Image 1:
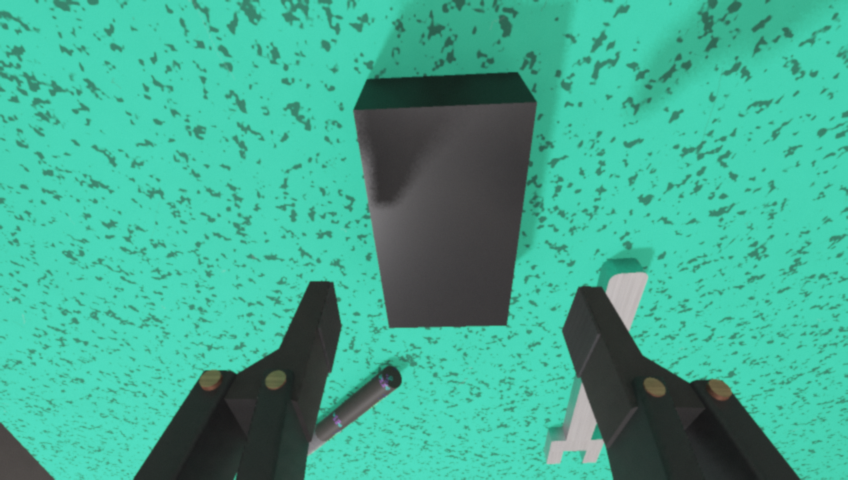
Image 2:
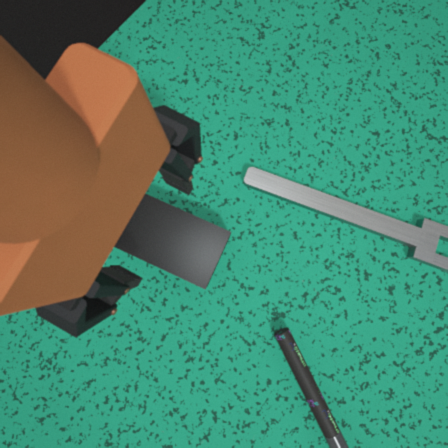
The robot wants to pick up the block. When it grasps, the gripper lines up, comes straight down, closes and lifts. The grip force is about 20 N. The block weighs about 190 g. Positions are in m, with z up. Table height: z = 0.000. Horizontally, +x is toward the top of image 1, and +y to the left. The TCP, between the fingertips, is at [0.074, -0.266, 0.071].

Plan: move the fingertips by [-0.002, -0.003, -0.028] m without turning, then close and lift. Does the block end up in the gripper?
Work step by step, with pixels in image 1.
Open fingertips: [359, 253] and [554, 256]
Their height above the table: 0.043 m
Way in: clear.
Between the pads: nothing. They close 0.009 m short of it.
Answer: No.
